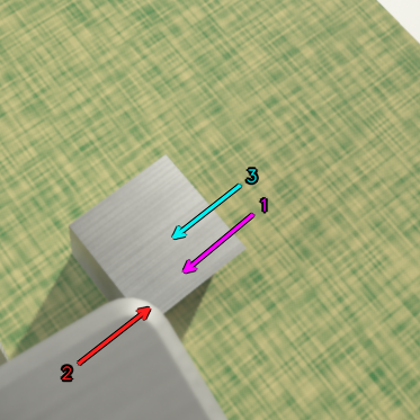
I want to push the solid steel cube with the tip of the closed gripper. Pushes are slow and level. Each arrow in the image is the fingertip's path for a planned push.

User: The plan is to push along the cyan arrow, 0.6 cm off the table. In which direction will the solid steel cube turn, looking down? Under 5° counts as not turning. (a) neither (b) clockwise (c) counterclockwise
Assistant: a
